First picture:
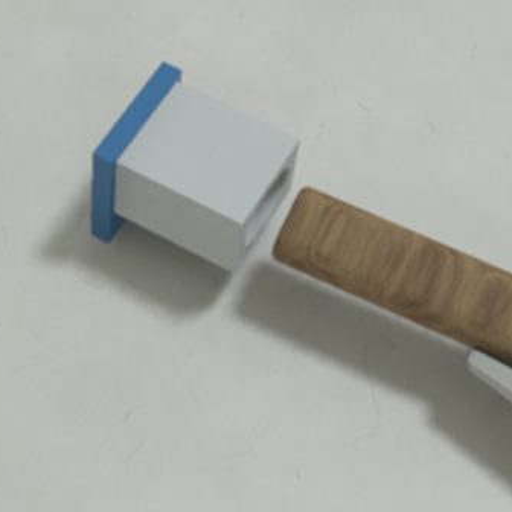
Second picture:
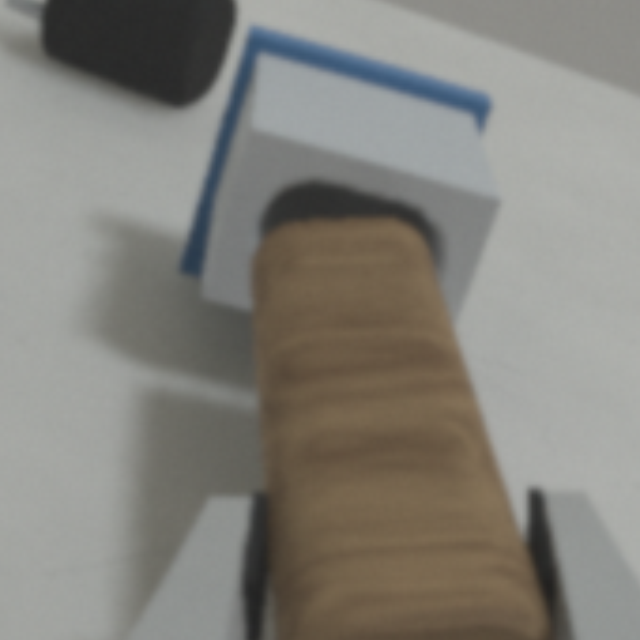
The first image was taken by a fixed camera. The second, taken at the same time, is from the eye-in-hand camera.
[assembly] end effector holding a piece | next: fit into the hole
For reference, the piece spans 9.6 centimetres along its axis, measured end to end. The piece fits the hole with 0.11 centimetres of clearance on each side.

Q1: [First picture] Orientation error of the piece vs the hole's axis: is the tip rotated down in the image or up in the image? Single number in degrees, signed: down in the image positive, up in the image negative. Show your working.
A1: Tip at [287, 221]
50 mm back along its center line: [440, 288]
If it were straight, that would be at [436, 294]
The difference has a component of 7.7 px up in the image
At about 3.32 px/mm, that's 7.7 / 3.32 = 2.3 mm
Its back end leans asin(2.3 / 50) = 3° that way, so its tip points down in the image
=> +3

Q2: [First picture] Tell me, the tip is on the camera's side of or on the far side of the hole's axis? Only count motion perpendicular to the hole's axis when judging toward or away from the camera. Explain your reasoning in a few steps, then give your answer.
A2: The first picture: tip at [287, 221], hole at [267, 206]
The second picture: tip at [339, 265], hole at [349, 248]
Let g be the gap along the axis, d the offset away from the first picture's camera, and s the offset downward in the first picture
s ≈ 1.4 mm
In the first picture it looks 7.6 mm out along the axis: 0.98 g + 0.2 d = 7.6
In the second picture it looks 2.4 mm out along the axis: 0.37 g + 0.91 d + 0.2 s = 2.4
Solving: g = 7.9 mm, d = -0.9 mm
=> camera's side

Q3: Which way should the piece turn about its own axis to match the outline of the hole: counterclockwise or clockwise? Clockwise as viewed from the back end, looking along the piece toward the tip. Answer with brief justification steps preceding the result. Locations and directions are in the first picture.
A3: Across its tip, its midline runs from [271, 253] to [303, 189]
Matched to the hole, that would run from [272, 248] to [302, 194]
So it's rolled about 19° counterclockwise
=> clockwise

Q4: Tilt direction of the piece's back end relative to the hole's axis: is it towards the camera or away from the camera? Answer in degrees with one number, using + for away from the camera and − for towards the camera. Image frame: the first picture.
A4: +2

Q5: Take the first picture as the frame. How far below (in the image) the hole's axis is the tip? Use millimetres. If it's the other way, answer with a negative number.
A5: +1.4

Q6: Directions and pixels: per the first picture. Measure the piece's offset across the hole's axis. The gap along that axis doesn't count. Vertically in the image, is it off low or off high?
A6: Low
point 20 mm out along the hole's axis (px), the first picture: [324, 234]
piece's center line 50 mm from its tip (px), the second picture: [373, 437]
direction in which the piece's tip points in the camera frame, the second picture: [-0.13, -0.52, 0.85]
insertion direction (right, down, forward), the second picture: [-0.07, -0.50, 0.86]
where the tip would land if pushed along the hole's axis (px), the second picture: [338, 245]
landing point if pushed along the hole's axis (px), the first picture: [264, 210]
